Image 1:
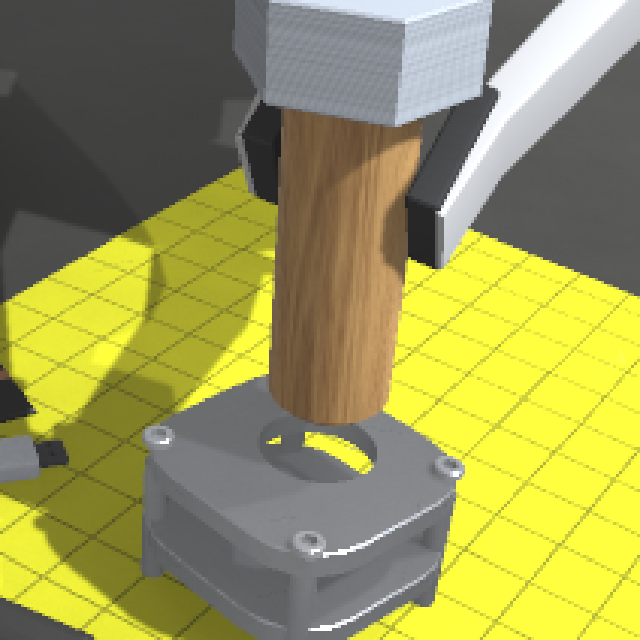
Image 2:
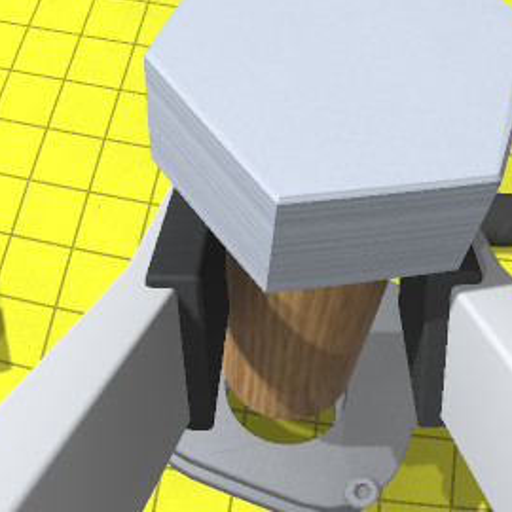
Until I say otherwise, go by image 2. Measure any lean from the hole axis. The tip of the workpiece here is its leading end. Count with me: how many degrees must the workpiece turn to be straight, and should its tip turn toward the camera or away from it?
4 degrees, away from the camera.
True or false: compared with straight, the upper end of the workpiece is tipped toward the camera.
False
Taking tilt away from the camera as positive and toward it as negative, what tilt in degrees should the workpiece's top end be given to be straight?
-4°
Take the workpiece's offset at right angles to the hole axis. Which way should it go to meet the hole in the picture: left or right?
Right
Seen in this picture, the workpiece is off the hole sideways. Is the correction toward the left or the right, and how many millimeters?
Toward the right, 1 mm
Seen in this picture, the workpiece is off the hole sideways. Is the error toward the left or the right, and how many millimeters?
Toward the left, 1 mm
